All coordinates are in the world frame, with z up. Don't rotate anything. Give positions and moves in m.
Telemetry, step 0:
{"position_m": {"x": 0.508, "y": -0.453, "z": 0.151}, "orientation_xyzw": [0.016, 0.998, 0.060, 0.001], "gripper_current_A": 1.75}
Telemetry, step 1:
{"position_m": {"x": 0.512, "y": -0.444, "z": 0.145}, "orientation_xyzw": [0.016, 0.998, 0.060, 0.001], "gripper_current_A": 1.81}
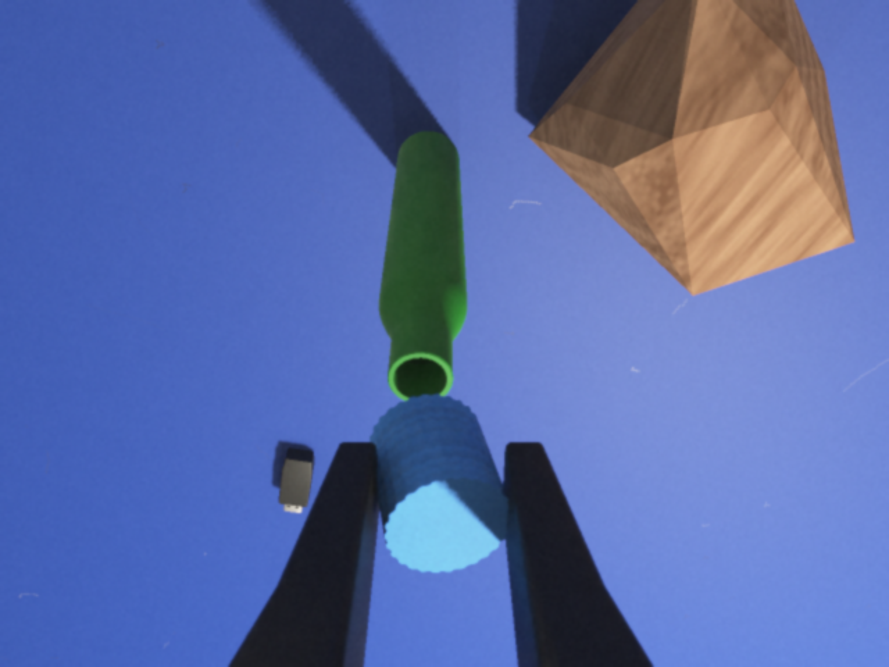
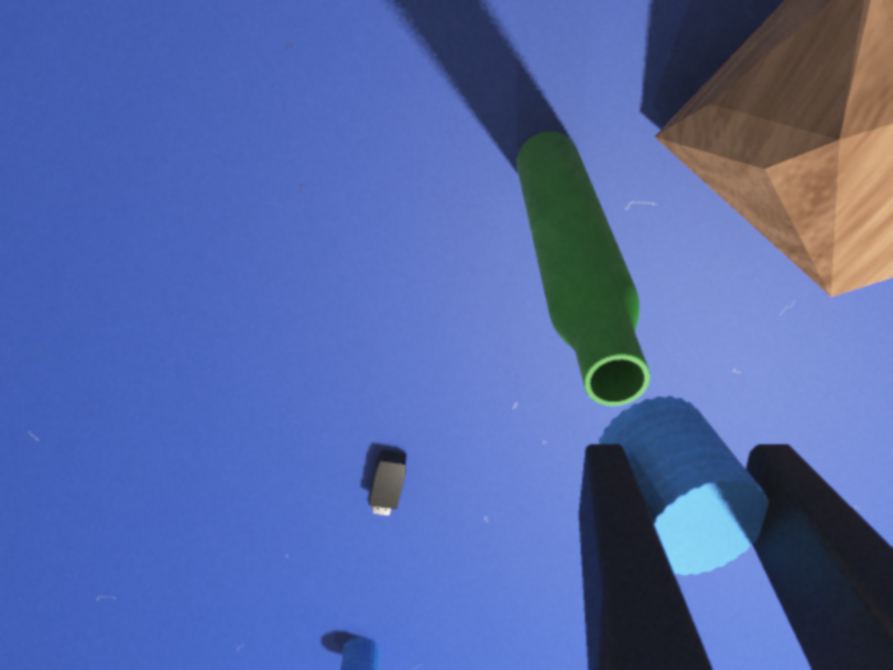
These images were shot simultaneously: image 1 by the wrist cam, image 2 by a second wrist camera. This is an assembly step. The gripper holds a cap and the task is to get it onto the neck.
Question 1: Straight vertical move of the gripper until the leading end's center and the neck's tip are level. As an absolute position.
{"x": 0.512, "y": -0.444, "z": 0.125}

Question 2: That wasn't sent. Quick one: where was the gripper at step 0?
{"x": 0.508, "y": -0.453, "z": 0.151}

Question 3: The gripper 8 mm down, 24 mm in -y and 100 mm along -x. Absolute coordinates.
{"x": 0.412, "y": -0.468, "z": 0.137}
